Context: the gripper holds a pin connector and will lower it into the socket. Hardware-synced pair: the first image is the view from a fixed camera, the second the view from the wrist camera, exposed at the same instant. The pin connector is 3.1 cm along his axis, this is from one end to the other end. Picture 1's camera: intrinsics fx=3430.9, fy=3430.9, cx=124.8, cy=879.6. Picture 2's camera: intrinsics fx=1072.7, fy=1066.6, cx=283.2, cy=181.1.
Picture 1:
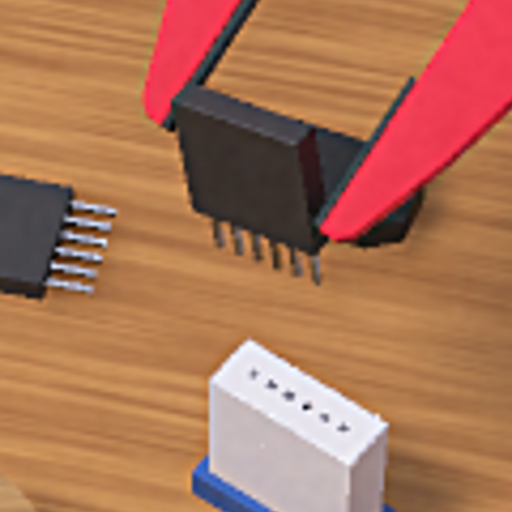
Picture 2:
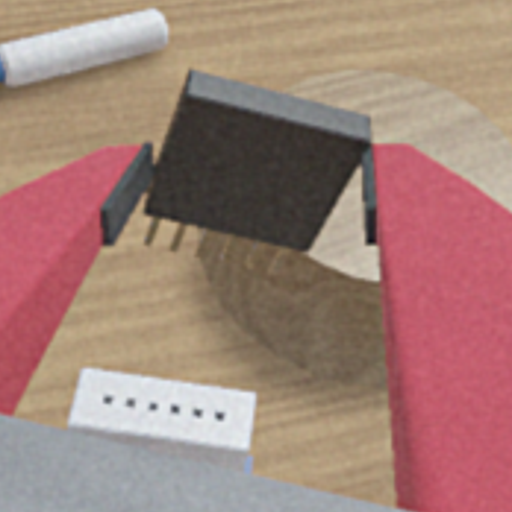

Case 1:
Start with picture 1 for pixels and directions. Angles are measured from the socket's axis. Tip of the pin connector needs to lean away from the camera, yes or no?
Yes
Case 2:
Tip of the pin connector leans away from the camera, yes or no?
No
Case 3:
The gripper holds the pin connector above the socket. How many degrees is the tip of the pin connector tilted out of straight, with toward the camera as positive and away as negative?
+6°
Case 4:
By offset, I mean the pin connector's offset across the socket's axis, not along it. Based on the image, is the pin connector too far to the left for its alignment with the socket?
Yes
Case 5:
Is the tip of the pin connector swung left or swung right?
It's swung right.
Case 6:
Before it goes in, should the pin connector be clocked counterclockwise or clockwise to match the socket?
clockwise
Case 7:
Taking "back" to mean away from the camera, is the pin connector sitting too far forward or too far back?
too far forward
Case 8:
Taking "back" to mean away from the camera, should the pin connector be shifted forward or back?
back
